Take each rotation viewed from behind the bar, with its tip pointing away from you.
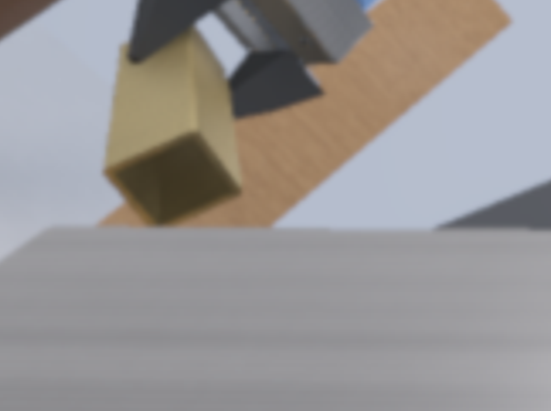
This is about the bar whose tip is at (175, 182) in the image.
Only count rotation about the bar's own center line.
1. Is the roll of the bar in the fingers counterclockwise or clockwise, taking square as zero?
counterclockwise
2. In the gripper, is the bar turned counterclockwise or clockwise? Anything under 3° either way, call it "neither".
counterclockwise
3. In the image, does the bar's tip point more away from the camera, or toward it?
toward
